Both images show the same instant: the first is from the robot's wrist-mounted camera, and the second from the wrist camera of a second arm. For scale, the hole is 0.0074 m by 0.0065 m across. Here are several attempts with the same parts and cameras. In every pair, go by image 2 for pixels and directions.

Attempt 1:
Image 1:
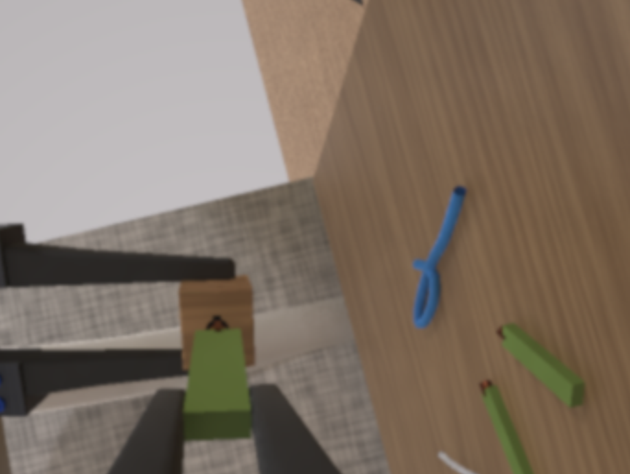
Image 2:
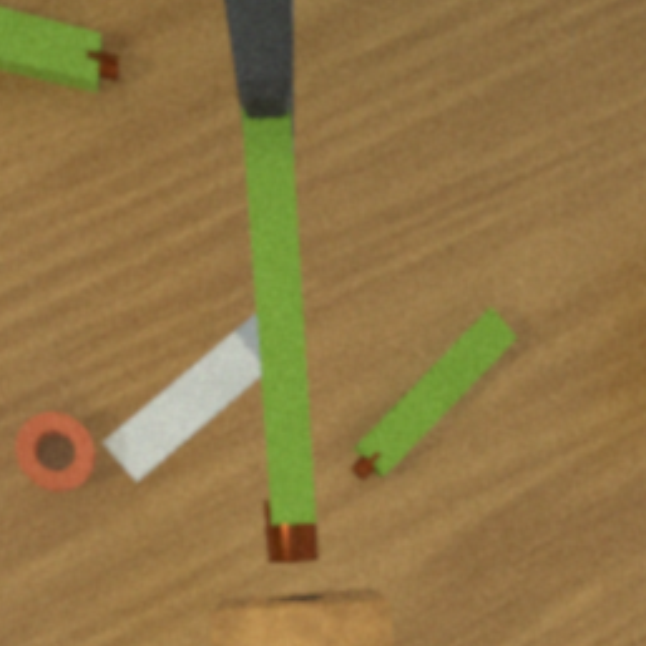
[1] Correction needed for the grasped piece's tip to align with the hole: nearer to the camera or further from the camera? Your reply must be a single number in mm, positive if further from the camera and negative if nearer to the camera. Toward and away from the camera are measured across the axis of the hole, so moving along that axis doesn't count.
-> -0.2
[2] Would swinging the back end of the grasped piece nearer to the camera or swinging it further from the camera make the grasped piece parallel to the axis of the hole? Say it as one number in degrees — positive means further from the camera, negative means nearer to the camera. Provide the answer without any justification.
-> +1
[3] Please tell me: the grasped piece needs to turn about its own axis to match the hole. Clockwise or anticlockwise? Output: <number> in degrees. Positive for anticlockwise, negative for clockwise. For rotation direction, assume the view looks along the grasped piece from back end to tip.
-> 0
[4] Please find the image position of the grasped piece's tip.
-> [297, 561]

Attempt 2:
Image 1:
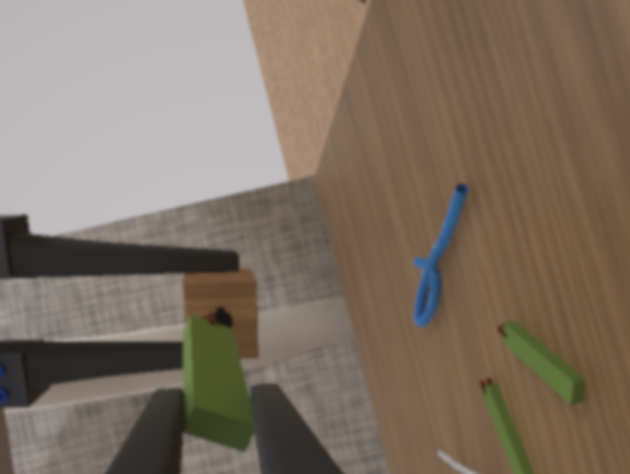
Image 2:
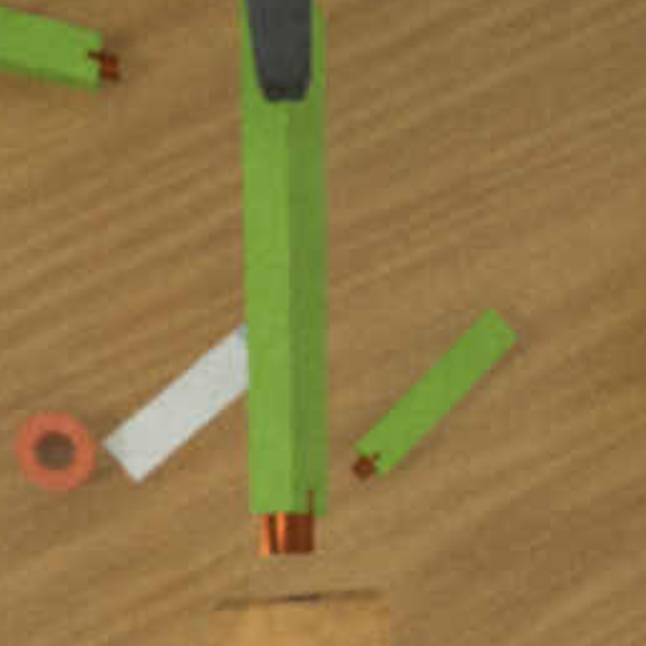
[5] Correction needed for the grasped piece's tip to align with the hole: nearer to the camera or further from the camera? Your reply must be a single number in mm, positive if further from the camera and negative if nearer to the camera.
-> +3.9
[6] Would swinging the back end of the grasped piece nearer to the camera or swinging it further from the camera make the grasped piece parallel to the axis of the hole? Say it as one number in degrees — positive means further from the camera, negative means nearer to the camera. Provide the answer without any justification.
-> -2
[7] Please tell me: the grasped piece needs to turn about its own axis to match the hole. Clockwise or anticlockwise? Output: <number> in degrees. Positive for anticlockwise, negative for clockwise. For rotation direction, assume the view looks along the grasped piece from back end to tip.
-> +23
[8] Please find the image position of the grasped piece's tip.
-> [291, 554]

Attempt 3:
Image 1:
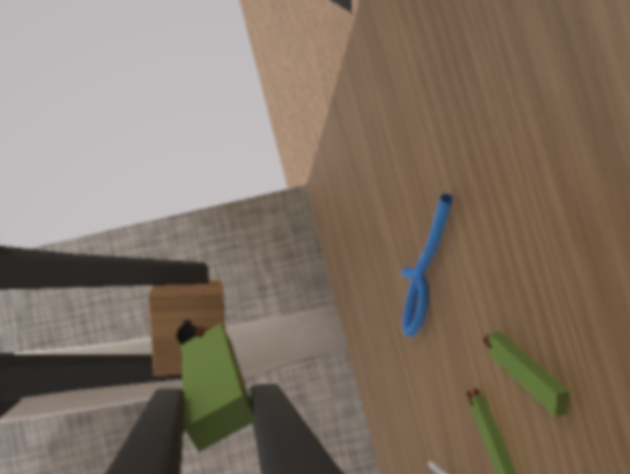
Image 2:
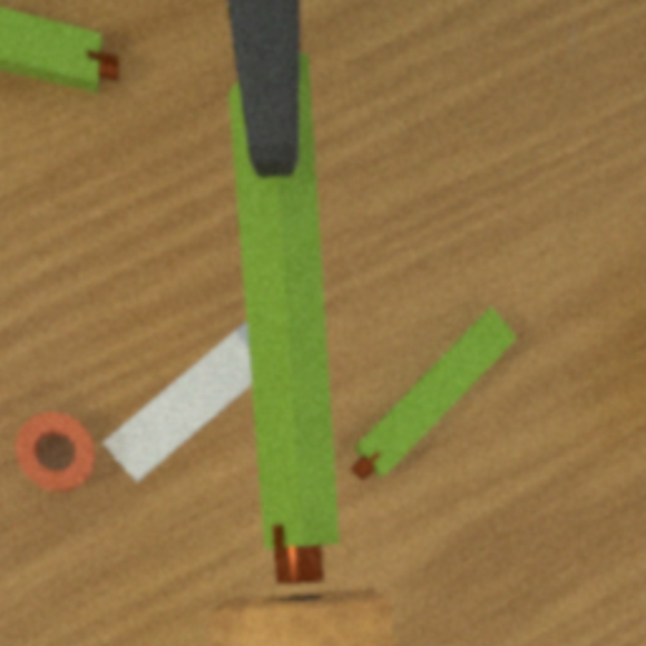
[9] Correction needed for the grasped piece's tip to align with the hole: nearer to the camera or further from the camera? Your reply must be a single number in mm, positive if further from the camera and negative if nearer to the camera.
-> -4.7
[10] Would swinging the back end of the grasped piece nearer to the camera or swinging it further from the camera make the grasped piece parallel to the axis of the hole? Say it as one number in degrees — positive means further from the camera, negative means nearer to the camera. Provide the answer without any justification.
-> -2
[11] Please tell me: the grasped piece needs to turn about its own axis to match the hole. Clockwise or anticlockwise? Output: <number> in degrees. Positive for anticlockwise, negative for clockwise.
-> -27
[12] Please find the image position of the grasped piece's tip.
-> [303, 583]

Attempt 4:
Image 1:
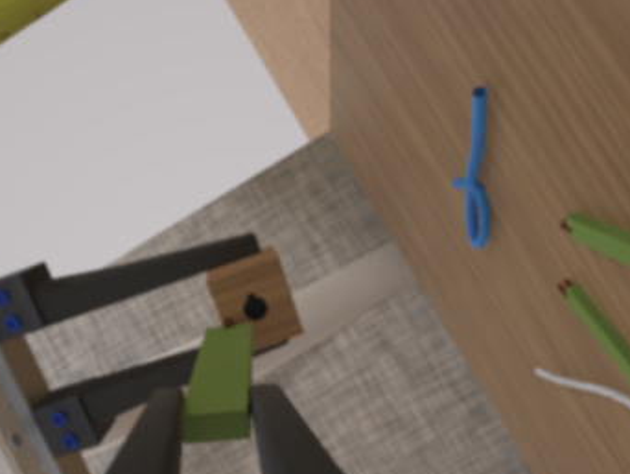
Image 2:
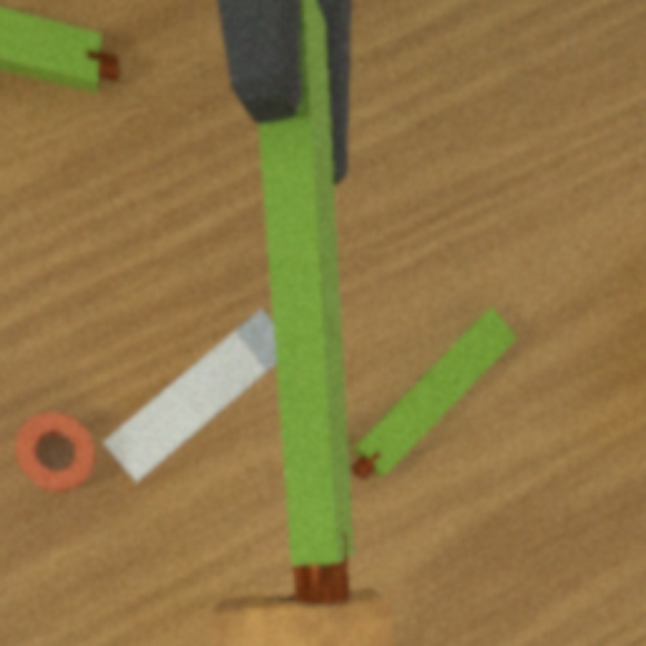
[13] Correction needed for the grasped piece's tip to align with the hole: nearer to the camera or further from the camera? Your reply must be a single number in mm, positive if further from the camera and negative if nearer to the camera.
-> +8.1
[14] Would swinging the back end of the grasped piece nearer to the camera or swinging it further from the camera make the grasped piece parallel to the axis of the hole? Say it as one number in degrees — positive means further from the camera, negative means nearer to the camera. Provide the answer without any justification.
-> +3
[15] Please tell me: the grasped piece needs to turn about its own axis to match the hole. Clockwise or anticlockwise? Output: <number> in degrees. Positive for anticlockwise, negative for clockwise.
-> +13
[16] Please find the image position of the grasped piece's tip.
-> [326, 599]

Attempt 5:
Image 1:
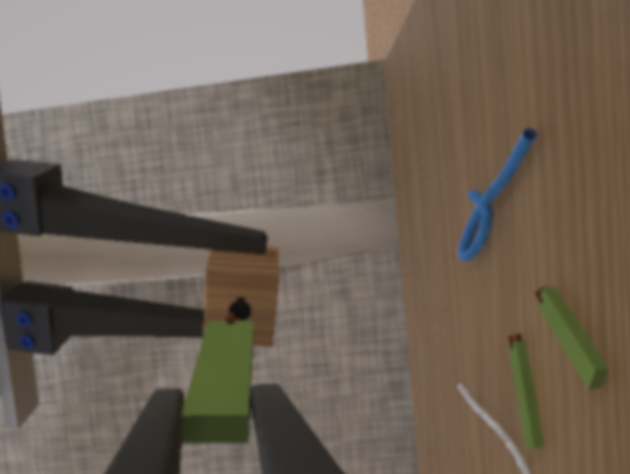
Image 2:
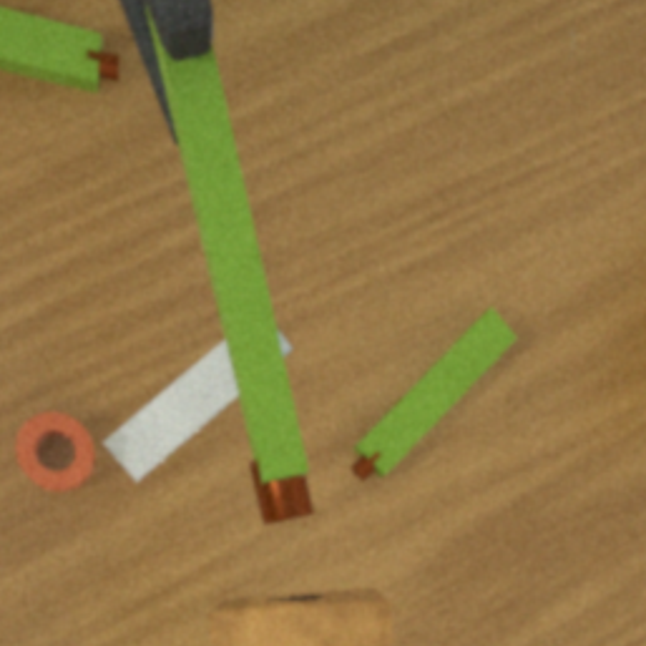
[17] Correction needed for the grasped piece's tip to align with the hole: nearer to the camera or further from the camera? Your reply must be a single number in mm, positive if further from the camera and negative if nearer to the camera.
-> +1.7
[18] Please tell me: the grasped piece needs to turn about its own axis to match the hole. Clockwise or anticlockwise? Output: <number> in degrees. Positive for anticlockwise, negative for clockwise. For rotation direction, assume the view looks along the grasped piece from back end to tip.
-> -5
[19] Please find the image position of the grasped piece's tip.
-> [292, 518]
